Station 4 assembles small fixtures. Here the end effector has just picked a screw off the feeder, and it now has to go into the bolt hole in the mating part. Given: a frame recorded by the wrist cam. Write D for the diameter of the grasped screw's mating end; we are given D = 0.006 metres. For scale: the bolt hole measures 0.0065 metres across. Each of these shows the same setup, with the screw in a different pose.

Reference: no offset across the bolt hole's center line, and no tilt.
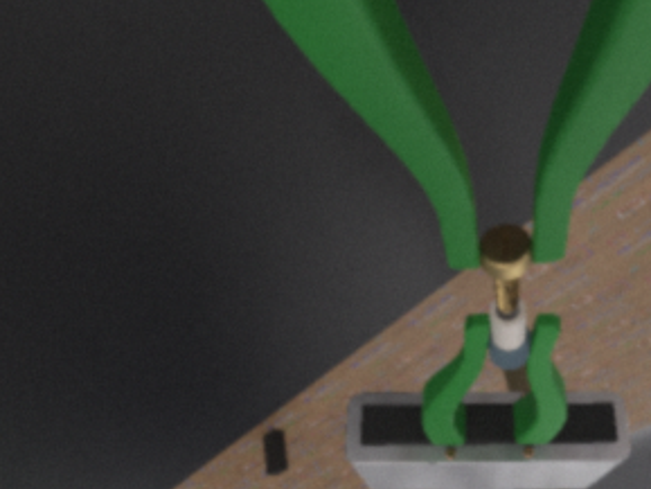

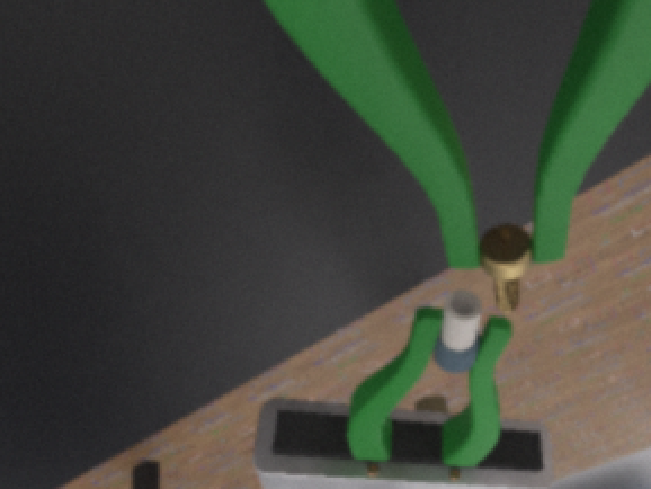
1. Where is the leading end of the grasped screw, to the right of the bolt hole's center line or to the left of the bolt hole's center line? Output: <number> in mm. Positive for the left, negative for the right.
-10.8

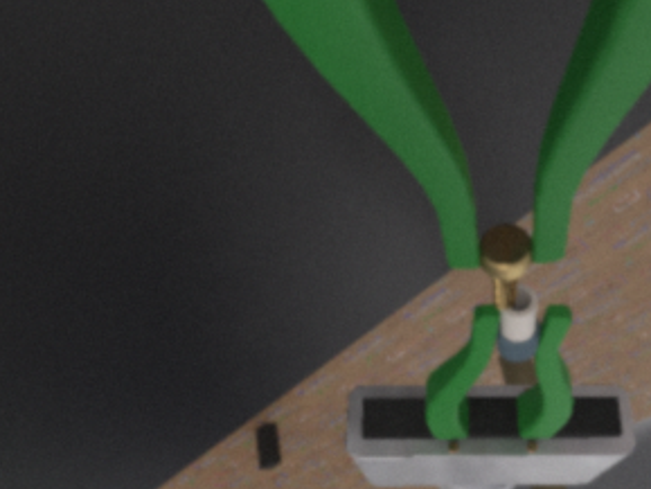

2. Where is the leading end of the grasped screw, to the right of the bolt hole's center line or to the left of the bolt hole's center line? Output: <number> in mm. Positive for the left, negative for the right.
3.6

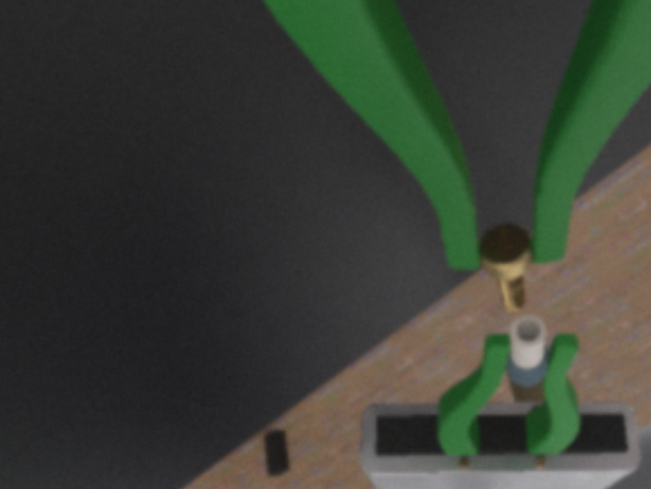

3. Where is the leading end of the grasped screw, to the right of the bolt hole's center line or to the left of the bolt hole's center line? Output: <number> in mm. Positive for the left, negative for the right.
3.7

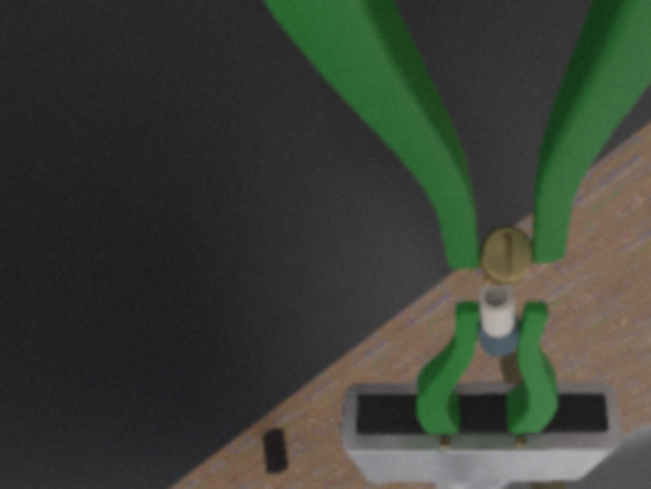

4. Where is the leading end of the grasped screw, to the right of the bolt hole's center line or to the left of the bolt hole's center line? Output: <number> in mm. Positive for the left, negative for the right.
0.0

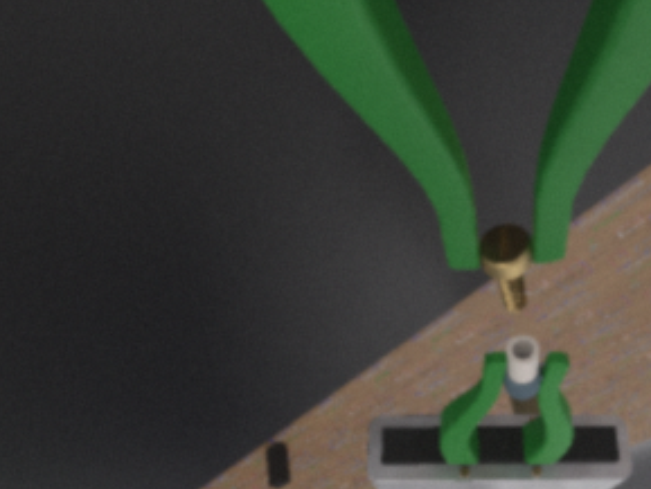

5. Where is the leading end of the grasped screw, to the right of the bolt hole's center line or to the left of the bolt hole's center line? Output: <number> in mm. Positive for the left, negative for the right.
2.0
